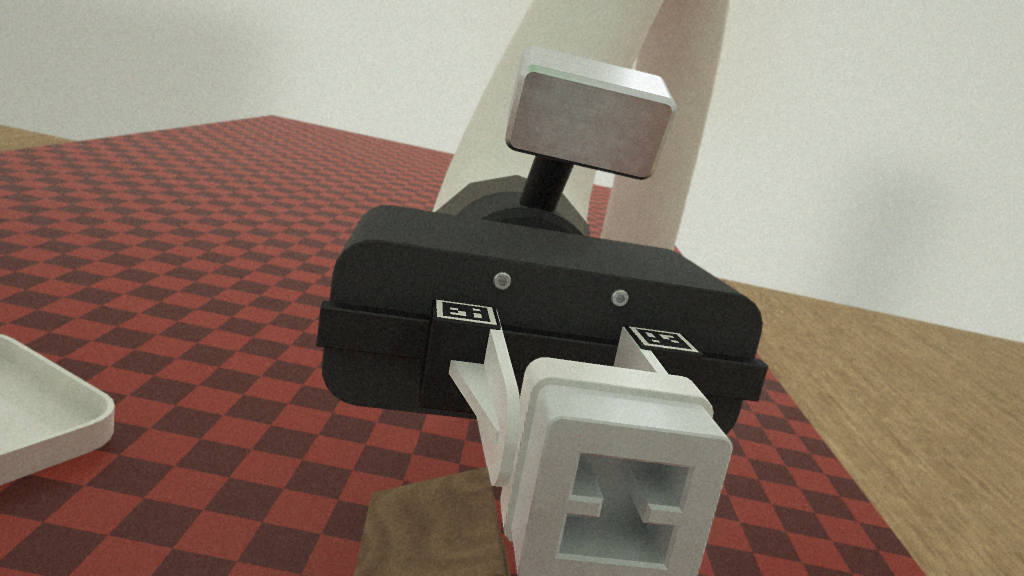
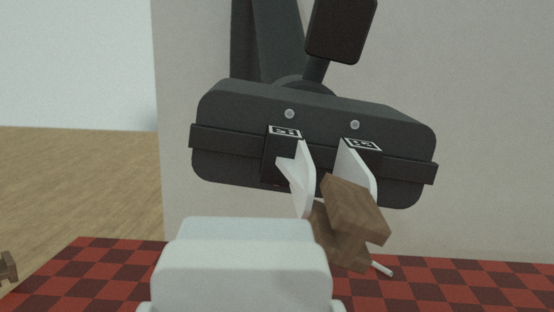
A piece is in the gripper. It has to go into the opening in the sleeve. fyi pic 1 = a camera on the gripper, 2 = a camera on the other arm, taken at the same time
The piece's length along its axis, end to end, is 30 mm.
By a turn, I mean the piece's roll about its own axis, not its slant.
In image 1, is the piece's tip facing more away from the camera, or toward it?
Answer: Away
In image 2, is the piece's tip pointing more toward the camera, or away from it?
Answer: Toward
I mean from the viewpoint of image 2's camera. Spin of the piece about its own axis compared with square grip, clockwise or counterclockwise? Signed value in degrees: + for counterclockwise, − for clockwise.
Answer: -14
